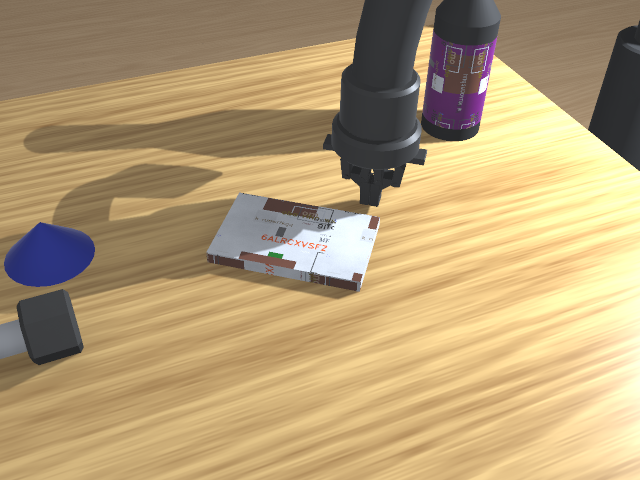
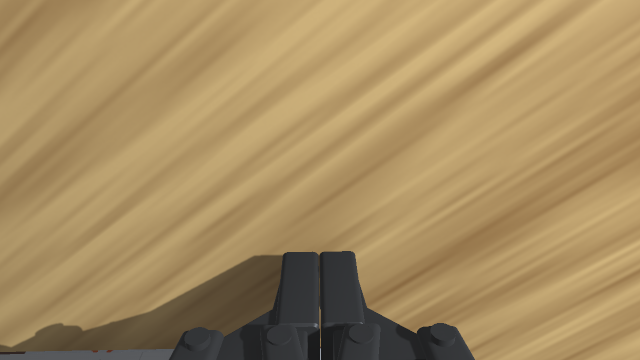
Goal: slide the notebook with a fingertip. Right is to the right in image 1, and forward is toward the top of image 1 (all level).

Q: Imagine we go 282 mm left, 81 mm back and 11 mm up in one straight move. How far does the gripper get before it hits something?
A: About 40 mm
